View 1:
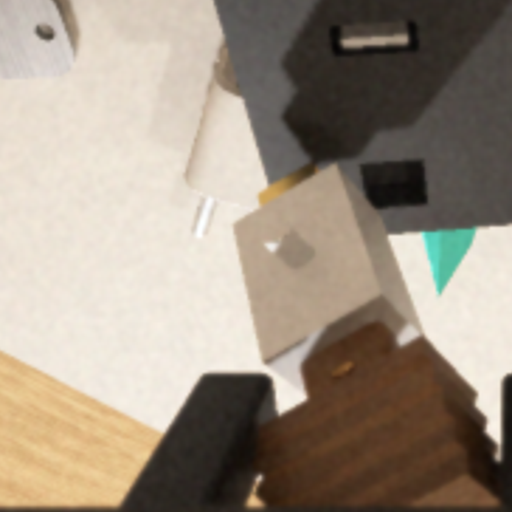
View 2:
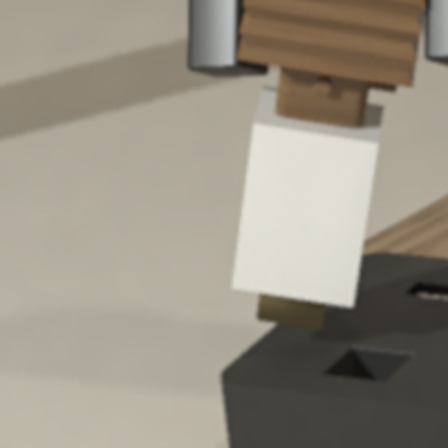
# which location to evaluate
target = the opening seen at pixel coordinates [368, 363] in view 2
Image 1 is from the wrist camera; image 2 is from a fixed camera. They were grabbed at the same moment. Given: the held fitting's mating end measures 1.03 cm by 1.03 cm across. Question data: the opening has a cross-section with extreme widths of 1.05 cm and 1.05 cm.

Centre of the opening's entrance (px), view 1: (395, 185)
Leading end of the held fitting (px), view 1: (301, 195)
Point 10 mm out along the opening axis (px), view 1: (396, 227)
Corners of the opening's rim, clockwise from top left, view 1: (360, 164), (423, 159), (427, 204), (368, 209)
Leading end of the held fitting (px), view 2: (291, 311)
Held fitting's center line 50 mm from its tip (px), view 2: (334, 14)
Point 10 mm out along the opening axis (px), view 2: (362, 303)
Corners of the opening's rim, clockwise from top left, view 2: (322, 373), (352, 346), (413, 353), (384, 381)
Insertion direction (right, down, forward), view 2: [0.07, 0.90, 0.44]
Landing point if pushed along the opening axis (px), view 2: (294, 342)
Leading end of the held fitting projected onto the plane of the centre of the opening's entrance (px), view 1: (302, 172)

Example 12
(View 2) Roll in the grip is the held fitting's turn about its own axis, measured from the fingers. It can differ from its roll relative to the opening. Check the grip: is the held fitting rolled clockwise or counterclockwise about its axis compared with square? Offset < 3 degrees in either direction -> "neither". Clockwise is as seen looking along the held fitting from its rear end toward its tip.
Counterclockwise

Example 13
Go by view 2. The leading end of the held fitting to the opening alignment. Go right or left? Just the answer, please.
Right

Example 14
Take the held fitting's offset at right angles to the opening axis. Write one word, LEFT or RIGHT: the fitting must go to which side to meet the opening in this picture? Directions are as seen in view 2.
RIGHT

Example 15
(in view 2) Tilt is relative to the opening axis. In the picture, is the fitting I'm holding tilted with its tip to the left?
Yes

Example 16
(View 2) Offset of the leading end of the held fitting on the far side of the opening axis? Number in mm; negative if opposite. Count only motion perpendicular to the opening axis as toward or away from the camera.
11

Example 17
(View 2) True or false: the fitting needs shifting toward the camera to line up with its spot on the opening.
True

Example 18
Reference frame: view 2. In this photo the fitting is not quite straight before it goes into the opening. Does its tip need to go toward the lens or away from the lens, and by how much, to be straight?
Toward the lens, 6°

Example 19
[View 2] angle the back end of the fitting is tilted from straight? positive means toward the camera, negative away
+6°

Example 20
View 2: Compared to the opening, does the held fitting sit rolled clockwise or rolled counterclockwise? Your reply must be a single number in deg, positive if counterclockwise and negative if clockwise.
22
